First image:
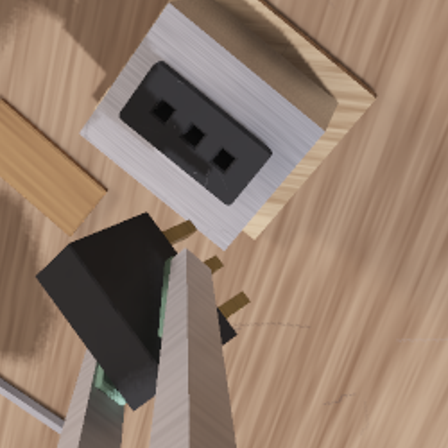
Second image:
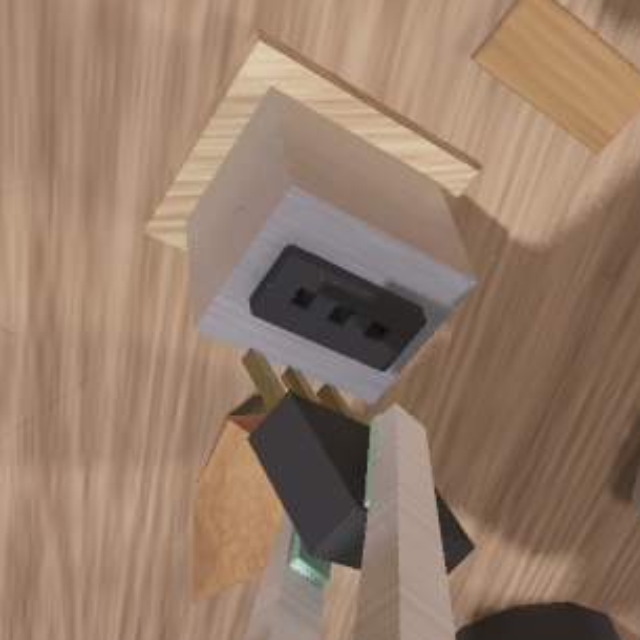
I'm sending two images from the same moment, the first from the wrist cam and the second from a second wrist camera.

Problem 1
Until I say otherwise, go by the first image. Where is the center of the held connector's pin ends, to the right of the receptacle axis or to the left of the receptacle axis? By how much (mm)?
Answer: 12 mm right
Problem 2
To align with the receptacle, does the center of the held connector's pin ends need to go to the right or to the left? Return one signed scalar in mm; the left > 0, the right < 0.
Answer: 12
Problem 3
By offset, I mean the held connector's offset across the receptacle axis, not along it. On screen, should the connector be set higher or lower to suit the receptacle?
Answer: higher
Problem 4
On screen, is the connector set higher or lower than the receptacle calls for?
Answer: lower
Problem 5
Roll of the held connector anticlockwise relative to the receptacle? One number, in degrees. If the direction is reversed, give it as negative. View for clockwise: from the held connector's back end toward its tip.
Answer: -10
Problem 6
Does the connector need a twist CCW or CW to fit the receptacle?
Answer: It needs a 10° twist CCW.
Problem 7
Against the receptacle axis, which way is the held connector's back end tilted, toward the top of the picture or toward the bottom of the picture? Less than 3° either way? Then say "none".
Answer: none
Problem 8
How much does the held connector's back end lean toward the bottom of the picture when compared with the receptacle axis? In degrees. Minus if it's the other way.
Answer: -2
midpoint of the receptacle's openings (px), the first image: (193, 135)
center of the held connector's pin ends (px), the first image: (215, 263)
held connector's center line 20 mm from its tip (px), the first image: (159, 295)
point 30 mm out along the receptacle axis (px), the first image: (155, 169)
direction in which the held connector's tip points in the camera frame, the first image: [0.50, -0.30, 0.81]
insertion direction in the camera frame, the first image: [0.25, -0.38, 0.89]
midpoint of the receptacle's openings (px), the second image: (340, 317)
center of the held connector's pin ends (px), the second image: (290, 374)
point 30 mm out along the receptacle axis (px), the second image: (367, 430)
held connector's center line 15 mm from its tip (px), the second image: (330, 440)
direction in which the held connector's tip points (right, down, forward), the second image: [-0.43, -0.68, 0.59]
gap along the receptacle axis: 32 mm
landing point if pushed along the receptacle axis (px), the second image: (268, 251)
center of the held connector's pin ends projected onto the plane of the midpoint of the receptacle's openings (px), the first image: (246, 213)
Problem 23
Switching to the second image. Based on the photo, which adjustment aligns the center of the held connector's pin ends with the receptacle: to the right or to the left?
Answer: right
